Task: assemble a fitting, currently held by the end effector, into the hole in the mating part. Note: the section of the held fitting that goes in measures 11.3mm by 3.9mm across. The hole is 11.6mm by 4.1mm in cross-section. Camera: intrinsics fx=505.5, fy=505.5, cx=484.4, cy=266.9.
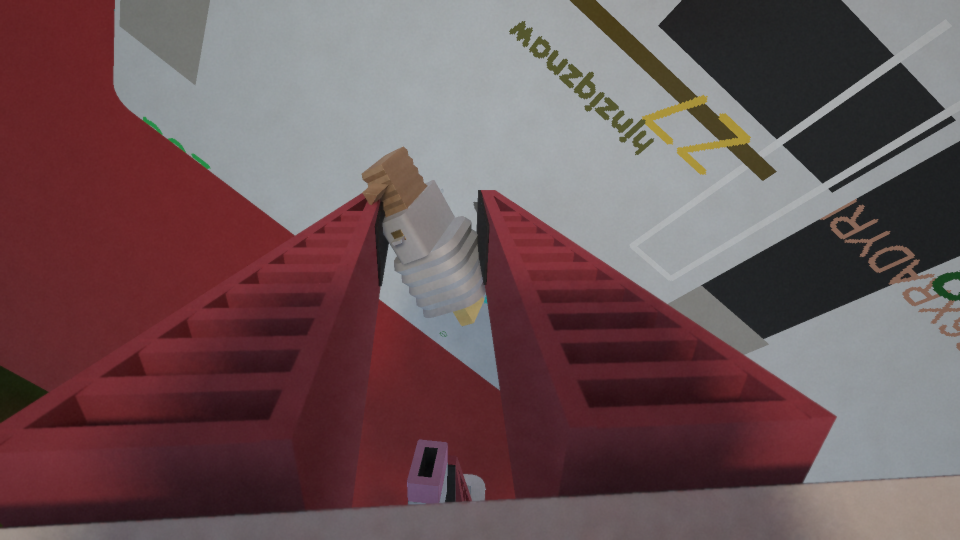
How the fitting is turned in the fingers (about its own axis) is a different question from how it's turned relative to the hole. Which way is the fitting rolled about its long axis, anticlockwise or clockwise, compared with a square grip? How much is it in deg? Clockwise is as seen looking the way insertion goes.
clockwise, 23°

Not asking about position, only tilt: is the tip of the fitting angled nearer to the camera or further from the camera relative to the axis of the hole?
nearer

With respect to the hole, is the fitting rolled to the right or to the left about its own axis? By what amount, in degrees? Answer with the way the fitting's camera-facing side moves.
left, 10°

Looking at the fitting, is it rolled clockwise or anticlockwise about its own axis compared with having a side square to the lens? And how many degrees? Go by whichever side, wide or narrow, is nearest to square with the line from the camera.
clockwise, 32°

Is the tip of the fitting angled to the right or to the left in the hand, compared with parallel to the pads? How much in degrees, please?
right, 29°

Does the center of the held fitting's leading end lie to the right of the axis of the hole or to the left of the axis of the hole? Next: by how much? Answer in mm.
right, 13.3 mm

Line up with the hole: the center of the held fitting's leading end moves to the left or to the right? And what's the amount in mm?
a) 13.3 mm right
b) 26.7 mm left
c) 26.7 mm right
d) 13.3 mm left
d

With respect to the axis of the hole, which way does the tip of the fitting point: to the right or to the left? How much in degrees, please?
right, 29°

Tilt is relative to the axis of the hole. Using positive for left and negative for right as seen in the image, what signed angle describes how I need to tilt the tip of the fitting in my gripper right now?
29°

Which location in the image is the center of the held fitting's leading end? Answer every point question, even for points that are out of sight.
[473, 313]

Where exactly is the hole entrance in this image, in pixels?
[428, 461]

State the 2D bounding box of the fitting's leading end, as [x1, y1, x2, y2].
[462, 300, 484, 326]

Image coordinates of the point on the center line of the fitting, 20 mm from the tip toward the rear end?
[438, 254]

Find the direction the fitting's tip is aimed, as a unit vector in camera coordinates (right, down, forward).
[0.45, 0.81, 0.37]

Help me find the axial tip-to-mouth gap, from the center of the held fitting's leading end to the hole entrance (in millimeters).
59.2 mm

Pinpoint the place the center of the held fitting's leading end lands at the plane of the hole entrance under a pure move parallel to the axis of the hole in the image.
[467, 460]

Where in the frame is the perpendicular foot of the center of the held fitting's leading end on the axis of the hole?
[425, 313]

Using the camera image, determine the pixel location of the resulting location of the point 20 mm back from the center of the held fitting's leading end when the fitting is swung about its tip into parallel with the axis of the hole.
[475, 249]

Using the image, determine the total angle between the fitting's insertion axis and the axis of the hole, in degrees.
30°

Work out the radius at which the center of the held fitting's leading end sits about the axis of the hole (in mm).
13.3 mm
